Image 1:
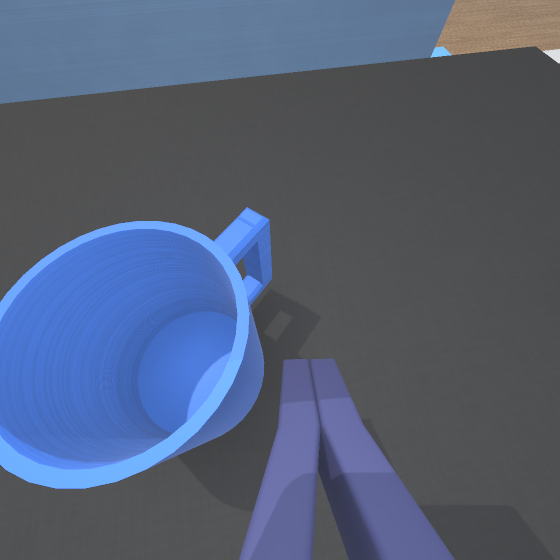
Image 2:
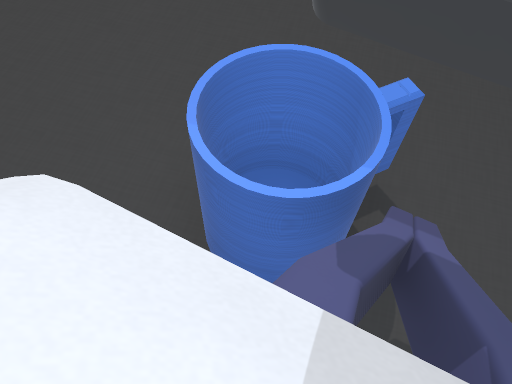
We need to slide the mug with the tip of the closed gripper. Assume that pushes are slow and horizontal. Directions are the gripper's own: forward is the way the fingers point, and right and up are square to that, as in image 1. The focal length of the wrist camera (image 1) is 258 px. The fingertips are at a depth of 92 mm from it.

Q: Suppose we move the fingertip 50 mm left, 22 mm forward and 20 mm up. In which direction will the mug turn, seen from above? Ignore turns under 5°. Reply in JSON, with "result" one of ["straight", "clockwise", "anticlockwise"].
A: {"result": "anticlockwise"}

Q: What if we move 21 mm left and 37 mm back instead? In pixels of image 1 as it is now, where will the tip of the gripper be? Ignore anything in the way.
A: [236, 502]

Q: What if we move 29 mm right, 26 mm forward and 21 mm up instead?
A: [371, 297]

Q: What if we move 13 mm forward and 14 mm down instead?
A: [303, 384]

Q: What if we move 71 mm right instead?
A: [504, 378]
